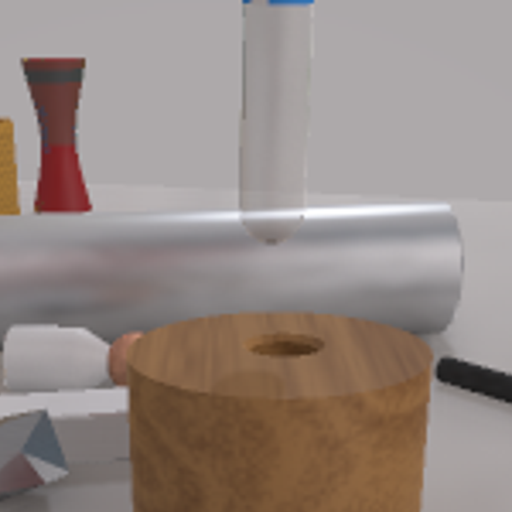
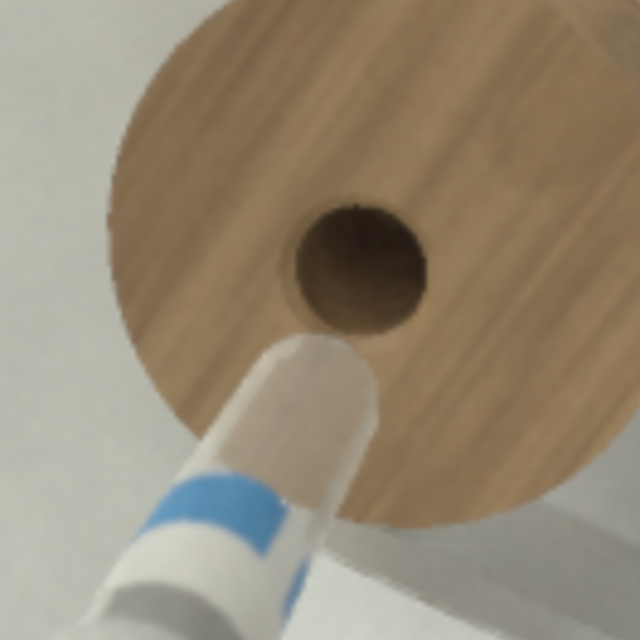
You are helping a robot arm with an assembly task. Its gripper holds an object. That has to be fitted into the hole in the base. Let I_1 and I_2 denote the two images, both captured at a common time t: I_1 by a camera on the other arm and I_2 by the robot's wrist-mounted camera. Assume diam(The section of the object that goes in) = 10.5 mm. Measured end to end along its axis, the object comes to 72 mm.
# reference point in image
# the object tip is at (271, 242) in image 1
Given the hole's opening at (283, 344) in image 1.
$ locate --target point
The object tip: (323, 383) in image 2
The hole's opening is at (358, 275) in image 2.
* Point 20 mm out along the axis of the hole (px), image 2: (312, 352)
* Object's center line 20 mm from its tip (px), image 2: (274, 468)
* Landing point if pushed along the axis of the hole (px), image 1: (270, 339)
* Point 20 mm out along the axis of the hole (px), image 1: (286, 222)
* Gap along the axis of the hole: 1.6 cm
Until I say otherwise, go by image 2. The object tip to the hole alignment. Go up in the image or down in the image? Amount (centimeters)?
0.4 cm up
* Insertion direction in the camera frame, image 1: [0.01, 0.90, 0.44]
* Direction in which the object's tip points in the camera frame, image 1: [0.00, 0.88, 0.48]
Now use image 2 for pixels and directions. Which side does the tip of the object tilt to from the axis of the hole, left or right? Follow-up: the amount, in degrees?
1° left
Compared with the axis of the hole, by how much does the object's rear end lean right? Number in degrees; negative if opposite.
1
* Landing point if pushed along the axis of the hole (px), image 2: (359, 318)
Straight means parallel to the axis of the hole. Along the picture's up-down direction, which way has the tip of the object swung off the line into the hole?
Downward
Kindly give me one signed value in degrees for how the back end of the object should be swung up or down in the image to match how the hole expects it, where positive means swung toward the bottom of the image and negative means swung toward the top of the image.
+3°
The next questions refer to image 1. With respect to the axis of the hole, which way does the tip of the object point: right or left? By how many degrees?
1° left
